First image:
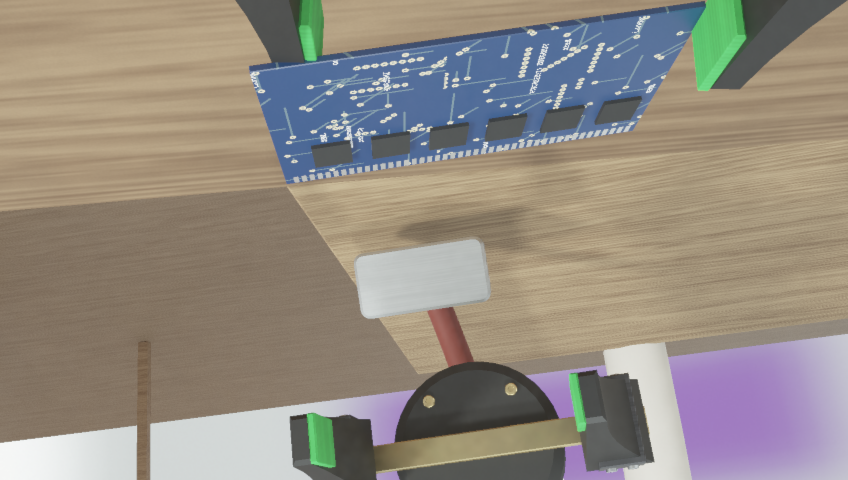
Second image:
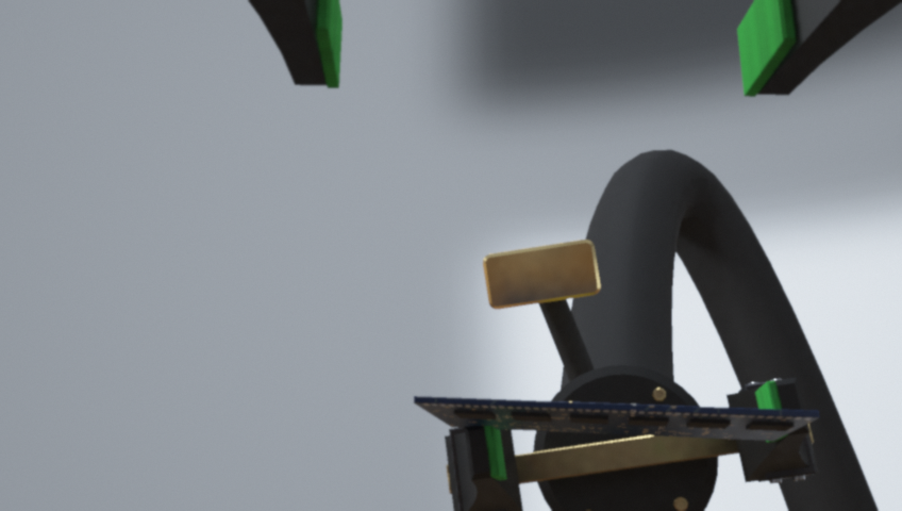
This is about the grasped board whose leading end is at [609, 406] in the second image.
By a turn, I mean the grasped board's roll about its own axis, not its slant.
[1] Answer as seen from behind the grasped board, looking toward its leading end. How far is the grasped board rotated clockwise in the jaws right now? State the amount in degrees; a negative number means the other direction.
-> -11
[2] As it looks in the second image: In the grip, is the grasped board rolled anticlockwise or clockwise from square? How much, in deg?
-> 11° clockwise
